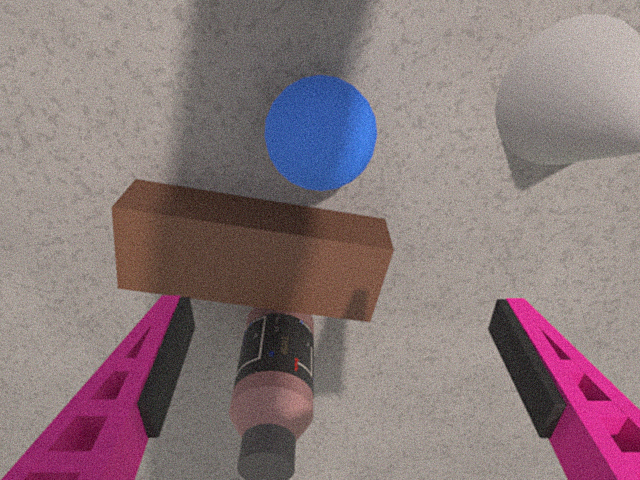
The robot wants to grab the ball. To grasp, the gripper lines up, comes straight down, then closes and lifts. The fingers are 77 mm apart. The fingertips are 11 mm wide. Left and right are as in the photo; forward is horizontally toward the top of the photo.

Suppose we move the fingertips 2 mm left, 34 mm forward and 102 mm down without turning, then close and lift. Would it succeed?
No
